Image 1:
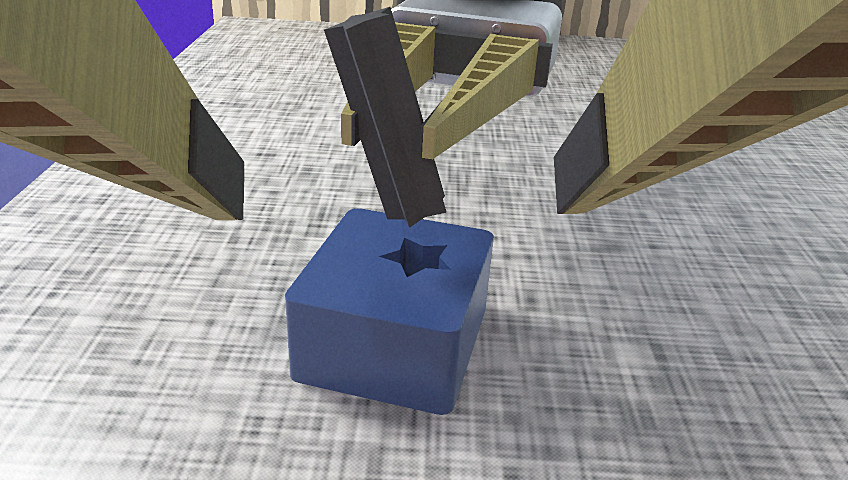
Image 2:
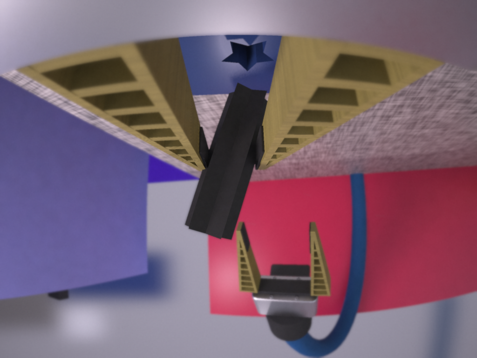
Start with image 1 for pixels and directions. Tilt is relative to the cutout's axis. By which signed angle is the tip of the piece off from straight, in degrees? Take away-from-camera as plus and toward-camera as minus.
-3°
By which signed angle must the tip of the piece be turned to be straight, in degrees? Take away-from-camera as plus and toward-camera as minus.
+3°
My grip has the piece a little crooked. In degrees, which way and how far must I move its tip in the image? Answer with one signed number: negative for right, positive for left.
18°
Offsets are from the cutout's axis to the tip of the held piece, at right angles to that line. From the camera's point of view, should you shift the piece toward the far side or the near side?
The far side
